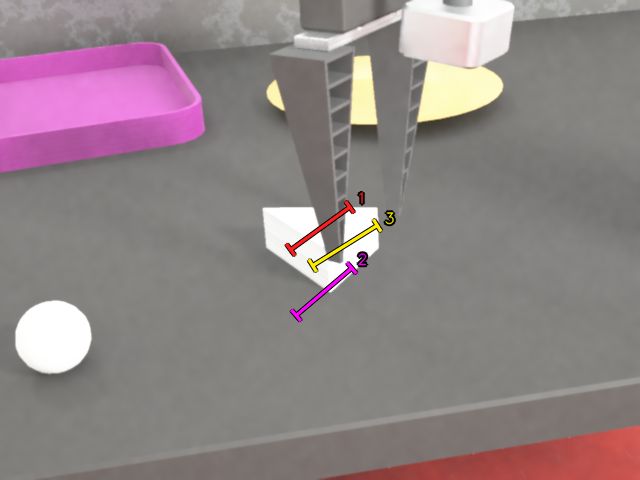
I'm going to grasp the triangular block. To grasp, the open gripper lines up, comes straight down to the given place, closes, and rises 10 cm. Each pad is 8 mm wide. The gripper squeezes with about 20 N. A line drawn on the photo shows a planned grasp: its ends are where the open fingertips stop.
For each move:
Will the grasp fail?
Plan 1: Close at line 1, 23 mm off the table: No
